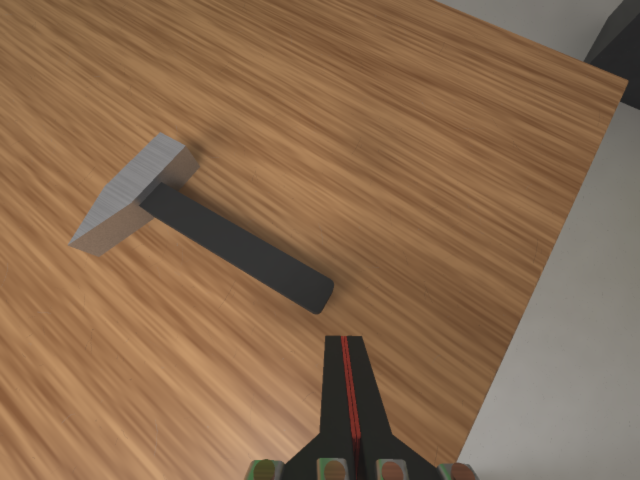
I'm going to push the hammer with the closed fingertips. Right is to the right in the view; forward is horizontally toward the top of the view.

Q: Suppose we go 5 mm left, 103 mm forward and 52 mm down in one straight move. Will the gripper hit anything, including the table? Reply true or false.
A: false
